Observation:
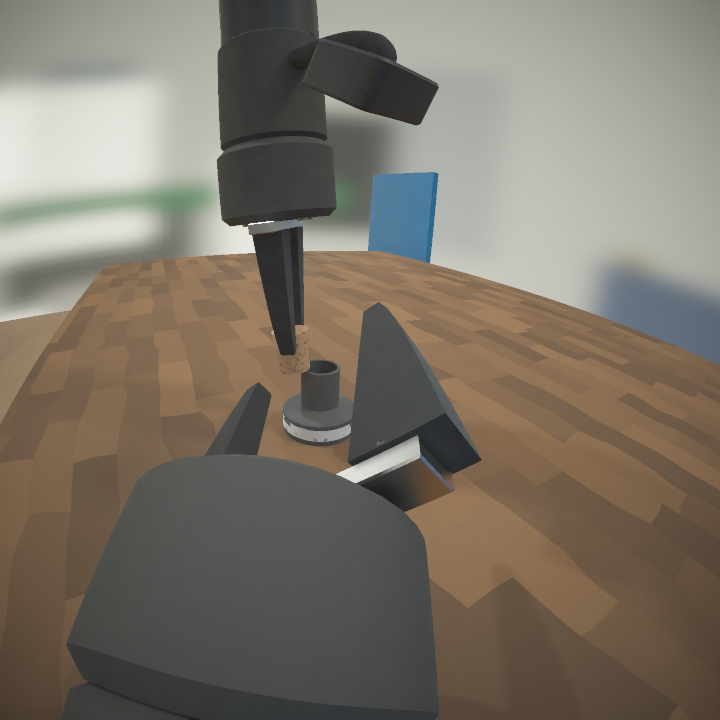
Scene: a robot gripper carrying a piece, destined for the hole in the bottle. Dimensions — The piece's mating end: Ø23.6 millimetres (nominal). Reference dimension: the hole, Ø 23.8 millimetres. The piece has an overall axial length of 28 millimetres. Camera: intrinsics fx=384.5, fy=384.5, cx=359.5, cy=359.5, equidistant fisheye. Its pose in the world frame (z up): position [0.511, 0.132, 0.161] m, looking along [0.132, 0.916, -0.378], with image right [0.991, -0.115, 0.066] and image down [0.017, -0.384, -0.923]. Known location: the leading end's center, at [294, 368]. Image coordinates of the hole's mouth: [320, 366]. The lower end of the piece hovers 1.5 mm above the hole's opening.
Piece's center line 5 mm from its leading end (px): [293, 361]
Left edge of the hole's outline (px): [304, 366]
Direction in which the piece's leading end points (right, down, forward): [0.06, 0.93, 0.37]
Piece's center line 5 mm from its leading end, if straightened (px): [294, 361]
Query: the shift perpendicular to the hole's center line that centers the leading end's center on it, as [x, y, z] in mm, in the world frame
[18.4, 7.5, 0.0]
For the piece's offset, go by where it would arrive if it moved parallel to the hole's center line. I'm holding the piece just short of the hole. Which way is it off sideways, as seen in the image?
Left.
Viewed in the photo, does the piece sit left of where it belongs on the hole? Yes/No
Yes
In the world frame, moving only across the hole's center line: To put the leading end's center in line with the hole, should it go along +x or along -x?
+x
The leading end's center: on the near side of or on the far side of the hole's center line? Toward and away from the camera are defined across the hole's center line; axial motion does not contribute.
Near side
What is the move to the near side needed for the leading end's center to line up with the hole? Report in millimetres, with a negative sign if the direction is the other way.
-7.4
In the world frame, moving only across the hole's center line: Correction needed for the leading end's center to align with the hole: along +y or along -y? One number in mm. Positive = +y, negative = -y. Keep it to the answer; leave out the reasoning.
7.5
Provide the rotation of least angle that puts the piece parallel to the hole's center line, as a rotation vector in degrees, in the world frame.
[1, 7, 0]
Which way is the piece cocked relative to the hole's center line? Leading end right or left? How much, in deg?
Right, 7°
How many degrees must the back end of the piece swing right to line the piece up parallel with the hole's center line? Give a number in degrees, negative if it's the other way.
7
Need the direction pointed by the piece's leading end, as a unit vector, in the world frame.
[0.12, -0.02, -0.99]
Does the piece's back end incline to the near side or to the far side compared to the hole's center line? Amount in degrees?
Far side, 1°
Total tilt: 7°
